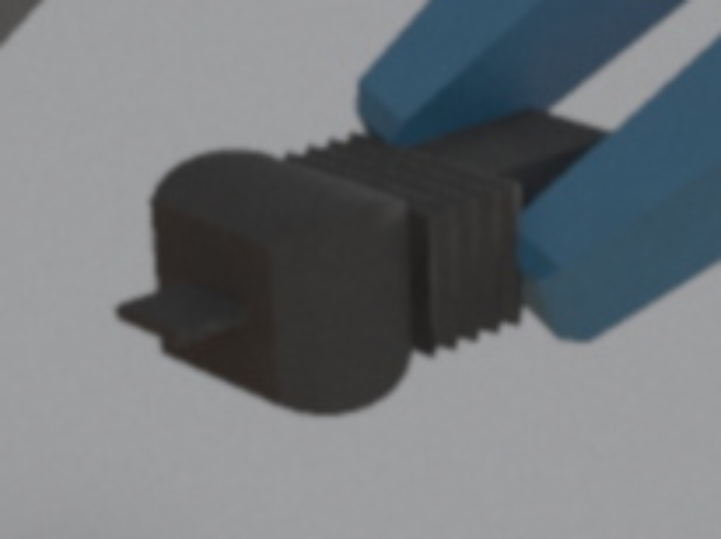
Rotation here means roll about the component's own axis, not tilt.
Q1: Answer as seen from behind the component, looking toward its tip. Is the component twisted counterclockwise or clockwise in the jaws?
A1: Clockwise
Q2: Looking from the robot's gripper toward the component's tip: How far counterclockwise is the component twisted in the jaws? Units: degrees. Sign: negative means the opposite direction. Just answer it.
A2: -24
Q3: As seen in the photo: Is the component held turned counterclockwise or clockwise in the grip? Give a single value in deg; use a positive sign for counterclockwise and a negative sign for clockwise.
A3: 24
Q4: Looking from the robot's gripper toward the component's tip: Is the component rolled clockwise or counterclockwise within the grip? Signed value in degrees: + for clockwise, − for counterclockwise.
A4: 24
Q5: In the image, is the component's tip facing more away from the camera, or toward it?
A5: Toward
